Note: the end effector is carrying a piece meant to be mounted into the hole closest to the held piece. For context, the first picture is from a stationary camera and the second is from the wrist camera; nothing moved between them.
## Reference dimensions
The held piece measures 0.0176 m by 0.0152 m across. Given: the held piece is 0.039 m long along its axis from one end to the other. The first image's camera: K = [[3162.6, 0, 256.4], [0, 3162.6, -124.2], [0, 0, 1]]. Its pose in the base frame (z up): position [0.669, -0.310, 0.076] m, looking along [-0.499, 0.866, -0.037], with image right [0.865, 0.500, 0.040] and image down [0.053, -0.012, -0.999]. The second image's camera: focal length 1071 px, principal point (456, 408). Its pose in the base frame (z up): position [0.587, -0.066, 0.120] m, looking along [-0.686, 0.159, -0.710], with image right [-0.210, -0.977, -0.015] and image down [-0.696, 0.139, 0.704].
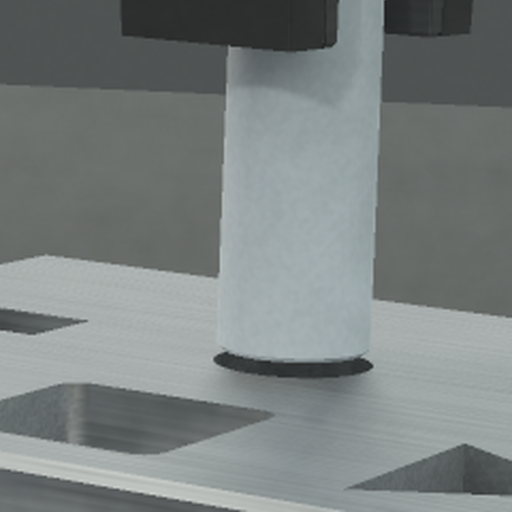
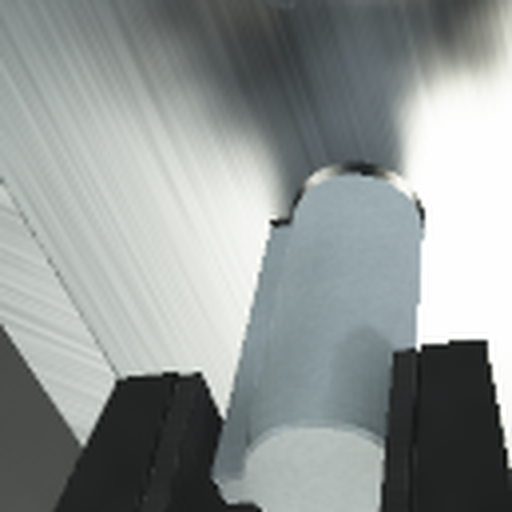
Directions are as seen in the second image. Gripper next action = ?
Twist the piece 3.0 degrees counterclockwise, as seen from its back end. Then slide it straight in.
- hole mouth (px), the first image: (293, 362)
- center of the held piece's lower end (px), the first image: (293, 348)
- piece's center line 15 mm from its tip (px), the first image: (299, 197)
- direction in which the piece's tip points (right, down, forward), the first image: [-0.04, 1.00, 0.04]
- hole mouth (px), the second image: (359, 222)
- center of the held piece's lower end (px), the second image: (358, 229)
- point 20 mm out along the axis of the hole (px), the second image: (343, 335)
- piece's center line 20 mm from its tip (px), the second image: (342, 344)
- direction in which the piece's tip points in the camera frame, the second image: [0.02, -0.70, 0.71]
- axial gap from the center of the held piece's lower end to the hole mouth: 1.3 mm
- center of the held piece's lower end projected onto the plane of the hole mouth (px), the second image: (359, 222)
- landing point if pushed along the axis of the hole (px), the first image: (292, 362)
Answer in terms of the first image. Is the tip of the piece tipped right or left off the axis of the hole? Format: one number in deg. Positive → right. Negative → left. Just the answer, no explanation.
0.0
